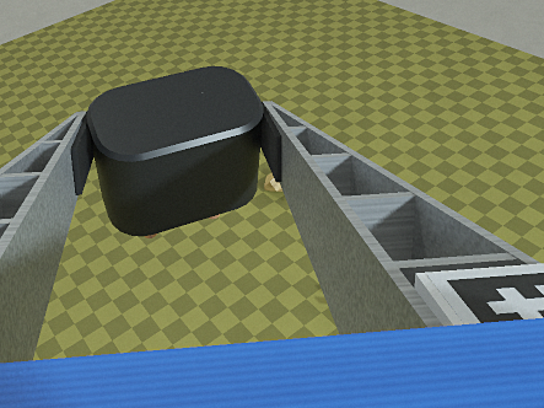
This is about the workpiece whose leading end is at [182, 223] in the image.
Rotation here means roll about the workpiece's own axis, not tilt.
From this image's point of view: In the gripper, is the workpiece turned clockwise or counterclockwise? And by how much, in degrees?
Counterclockwise, 16°
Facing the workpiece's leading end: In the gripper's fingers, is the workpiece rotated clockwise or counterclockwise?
Clockwise
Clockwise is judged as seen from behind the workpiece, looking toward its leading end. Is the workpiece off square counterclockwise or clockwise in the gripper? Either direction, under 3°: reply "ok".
Counterclockwise
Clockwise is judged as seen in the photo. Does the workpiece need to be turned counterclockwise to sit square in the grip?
No
